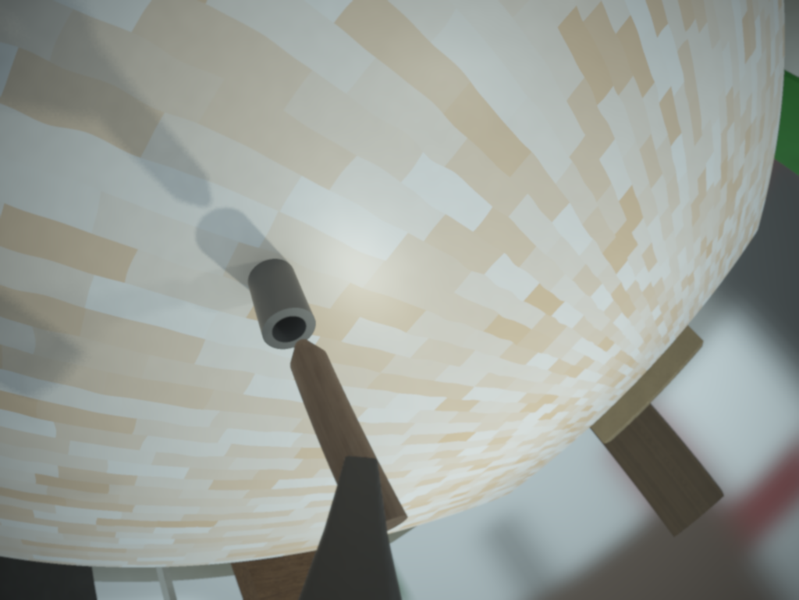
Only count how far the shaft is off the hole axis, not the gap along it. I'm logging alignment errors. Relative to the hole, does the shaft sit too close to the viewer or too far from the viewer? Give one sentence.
It sits too close to the viewer.
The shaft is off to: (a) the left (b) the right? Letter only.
b
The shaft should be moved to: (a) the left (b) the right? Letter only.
a
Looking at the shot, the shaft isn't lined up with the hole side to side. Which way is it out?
Right
